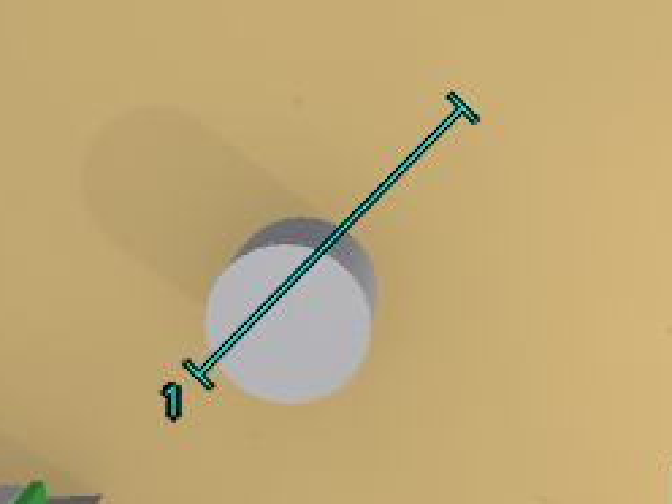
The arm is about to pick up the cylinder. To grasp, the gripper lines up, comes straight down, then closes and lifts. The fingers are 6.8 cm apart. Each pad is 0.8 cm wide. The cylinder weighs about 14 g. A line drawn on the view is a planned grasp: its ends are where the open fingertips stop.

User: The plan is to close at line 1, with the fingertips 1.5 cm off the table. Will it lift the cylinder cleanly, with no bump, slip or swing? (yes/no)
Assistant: yes
